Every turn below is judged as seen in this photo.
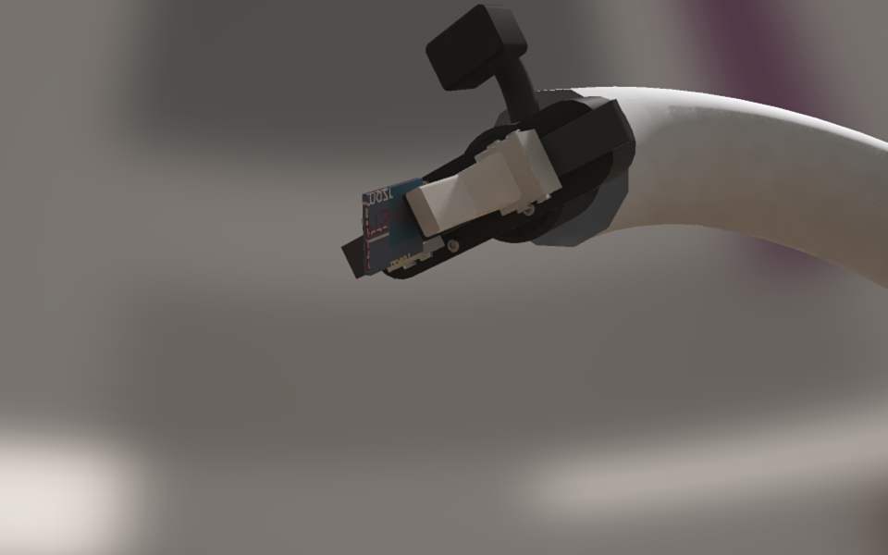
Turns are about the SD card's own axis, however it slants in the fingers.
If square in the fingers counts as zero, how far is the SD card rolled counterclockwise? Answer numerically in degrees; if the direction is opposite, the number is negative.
-30

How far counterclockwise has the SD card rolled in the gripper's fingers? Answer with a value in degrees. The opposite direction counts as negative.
-30
